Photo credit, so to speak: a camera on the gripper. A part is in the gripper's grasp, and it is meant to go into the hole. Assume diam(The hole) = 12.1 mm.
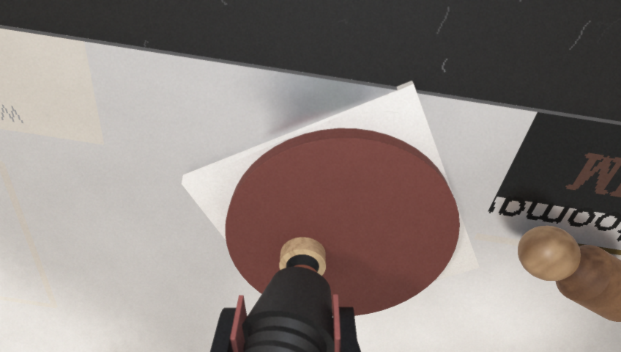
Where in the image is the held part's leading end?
[304, 275]

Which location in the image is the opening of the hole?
[302, 266]

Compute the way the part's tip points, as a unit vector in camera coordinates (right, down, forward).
[0.18, -0.55, 0.81]

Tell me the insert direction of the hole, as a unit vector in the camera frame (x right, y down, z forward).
[0.01, -0.54, 0.84]

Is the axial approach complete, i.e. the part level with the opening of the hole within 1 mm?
no

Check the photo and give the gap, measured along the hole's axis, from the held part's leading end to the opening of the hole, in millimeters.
12 mm

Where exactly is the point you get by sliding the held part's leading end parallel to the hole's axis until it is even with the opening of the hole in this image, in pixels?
[305, 250]

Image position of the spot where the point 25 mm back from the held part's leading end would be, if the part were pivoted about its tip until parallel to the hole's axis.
[301, 340]

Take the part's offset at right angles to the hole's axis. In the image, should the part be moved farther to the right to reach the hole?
No

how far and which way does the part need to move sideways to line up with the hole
1 mm left

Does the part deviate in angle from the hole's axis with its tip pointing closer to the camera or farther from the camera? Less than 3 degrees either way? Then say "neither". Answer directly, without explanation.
neither

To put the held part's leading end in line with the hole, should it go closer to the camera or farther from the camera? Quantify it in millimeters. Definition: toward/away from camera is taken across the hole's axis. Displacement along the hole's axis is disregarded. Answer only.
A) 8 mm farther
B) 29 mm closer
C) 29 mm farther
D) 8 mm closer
A

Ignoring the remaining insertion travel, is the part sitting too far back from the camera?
No.
